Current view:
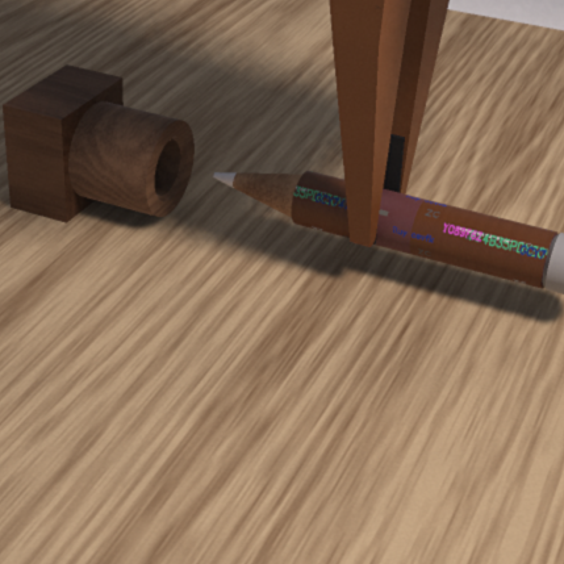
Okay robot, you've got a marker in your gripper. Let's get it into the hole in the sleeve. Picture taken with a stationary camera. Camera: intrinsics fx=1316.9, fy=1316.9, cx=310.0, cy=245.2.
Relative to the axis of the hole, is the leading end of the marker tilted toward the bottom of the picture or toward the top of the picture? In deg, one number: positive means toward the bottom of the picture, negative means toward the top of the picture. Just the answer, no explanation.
0

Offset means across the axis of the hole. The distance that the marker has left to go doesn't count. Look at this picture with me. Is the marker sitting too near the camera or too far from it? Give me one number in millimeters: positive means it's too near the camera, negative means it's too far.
-1 mm

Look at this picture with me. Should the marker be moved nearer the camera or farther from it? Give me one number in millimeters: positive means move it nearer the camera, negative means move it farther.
+1 mm

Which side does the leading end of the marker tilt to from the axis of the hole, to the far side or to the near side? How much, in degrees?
0°

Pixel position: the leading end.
(214, 175)

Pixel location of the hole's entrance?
(171, 168)

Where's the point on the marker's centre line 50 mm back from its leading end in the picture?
(402, 222)

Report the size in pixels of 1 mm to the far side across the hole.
1.7

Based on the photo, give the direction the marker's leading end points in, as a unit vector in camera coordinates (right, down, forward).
[-0.92, -0.24, 0.32]

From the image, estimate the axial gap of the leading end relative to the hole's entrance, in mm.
12 mm

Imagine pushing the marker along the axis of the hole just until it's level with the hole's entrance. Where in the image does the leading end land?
(174, 164)

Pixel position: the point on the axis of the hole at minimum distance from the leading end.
(211, 179)
